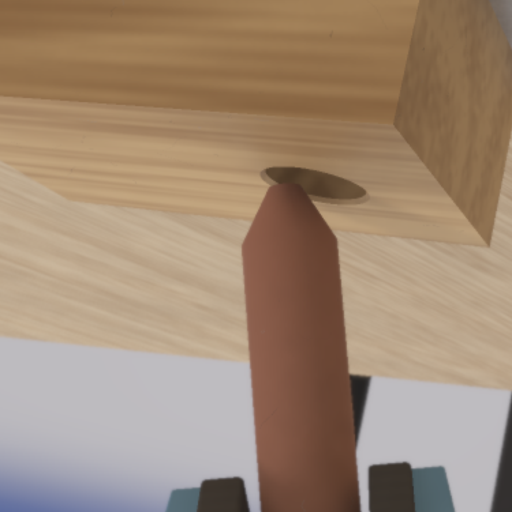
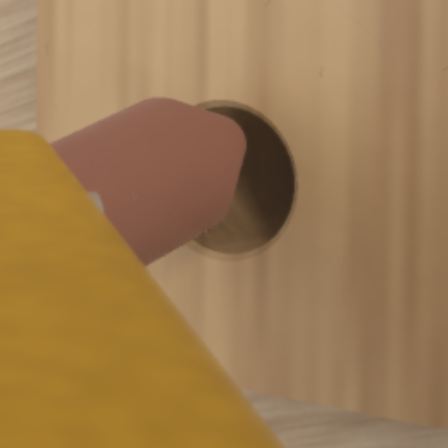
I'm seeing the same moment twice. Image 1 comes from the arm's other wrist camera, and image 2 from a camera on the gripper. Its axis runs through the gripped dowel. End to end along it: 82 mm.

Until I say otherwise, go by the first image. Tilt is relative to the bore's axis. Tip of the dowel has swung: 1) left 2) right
1
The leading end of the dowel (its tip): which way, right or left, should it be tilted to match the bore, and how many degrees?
Right, 17°
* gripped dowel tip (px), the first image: (284, 187)
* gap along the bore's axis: 0.8 mm
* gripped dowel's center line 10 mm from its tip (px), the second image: (154, 175)
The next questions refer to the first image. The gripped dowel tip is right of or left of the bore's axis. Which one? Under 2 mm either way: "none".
left
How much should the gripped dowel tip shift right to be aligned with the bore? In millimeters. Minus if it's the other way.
+3.8
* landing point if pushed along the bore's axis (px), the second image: (230, 138)
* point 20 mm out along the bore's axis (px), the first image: (281, 335)
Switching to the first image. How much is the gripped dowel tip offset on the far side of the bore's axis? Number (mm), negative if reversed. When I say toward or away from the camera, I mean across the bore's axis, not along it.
+1.0
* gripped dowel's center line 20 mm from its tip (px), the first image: (297, 339)
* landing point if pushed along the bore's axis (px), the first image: (286, 182)
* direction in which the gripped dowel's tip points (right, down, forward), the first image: [-0.09, -0.98, 0.19]
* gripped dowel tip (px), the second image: (225, 139)
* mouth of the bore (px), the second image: (222, 180)
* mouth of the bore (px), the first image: (314, 186)
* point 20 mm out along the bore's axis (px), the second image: (94, 199)
